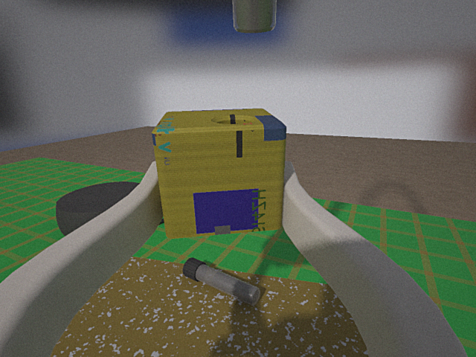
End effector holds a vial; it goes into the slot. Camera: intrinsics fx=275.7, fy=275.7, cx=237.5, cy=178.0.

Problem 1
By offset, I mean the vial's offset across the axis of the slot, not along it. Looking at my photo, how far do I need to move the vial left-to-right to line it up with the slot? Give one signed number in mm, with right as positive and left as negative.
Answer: -6.6 mm

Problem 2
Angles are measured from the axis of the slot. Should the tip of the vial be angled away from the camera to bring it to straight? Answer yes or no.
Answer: no

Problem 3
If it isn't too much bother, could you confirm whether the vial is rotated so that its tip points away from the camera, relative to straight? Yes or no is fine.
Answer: Yes

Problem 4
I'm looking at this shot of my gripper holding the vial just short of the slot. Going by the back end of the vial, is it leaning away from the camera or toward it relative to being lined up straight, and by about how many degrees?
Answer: Toward the camera, 15°
